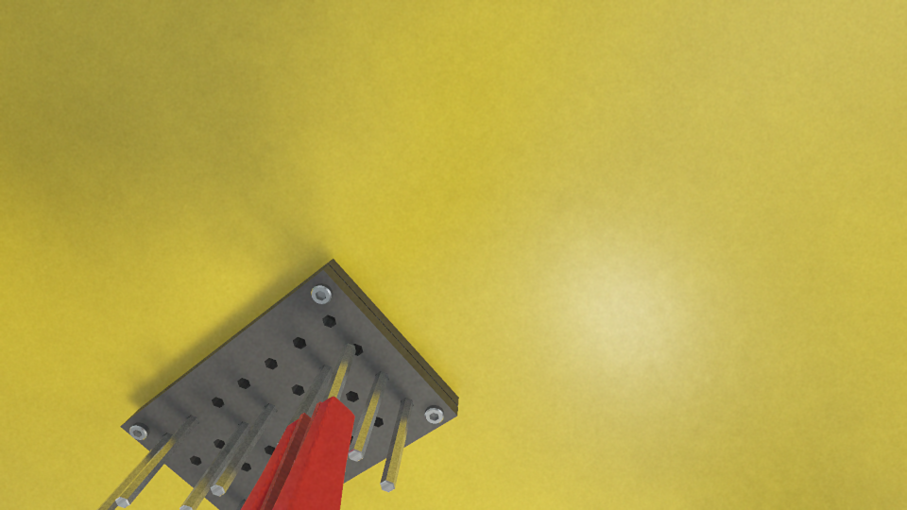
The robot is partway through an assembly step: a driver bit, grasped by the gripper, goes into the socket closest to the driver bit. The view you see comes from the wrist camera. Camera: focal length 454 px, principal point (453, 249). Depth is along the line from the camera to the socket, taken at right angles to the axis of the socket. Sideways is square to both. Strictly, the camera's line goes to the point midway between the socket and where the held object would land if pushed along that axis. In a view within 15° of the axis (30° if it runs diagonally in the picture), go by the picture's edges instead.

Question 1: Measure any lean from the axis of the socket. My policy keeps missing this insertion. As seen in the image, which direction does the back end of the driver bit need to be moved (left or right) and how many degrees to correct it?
Left, 4.4 degrees

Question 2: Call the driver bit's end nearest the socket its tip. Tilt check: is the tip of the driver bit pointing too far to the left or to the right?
left

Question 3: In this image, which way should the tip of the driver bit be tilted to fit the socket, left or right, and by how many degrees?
Right, 4.4 degrees

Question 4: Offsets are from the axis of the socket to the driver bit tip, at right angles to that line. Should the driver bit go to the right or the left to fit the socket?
It should go to the right.

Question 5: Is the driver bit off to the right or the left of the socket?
It's off to the left.

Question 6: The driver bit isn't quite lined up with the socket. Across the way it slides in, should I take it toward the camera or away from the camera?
away
